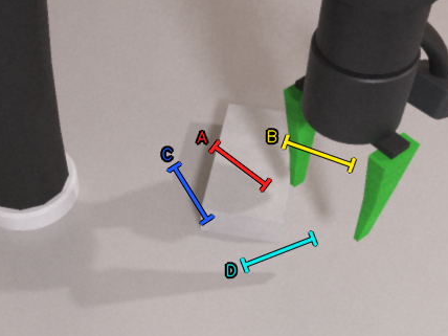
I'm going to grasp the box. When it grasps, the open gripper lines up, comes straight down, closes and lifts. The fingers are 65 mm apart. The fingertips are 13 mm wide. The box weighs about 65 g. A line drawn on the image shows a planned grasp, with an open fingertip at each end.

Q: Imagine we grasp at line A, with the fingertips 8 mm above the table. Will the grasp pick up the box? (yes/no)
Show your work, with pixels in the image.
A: Open fingertips: (214, 146) and (265, 184)
Way in: a finger hits the box at (273, 168).
Answer: no
